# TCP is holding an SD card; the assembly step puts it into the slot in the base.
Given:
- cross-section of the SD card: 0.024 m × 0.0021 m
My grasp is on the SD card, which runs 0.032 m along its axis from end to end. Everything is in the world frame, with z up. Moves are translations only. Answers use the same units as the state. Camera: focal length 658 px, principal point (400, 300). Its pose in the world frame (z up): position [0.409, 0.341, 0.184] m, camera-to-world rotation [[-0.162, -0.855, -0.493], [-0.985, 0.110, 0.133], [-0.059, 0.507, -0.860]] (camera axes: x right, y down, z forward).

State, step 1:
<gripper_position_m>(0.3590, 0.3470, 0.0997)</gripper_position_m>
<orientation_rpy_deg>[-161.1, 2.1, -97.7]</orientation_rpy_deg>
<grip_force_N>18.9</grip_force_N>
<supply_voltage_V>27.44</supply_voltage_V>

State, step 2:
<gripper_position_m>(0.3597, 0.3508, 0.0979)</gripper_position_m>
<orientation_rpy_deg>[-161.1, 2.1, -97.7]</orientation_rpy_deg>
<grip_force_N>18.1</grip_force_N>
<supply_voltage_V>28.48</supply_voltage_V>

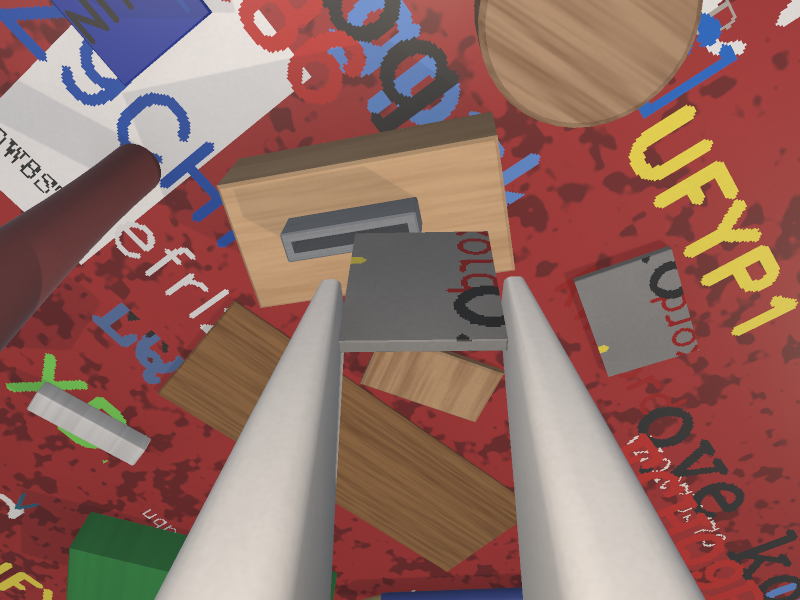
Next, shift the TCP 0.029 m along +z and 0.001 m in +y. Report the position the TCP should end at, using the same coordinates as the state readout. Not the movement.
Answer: (0.3597, 0.3518, 0.1269)
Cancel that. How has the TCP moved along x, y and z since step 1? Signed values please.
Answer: (0.0007, 0.0038, -0.0018)
